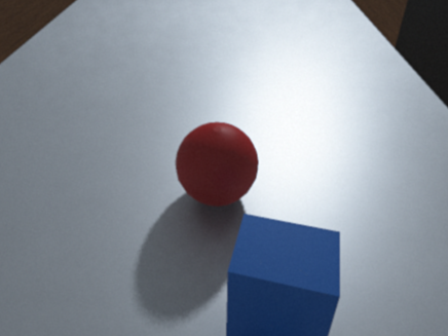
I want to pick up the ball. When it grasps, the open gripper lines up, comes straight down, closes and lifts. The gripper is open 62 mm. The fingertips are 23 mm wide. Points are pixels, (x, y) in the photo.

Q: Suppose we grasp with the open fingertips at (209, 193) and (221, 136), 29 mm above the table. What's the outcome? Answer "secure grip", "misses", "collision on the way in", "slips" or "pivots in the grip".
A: secure grip
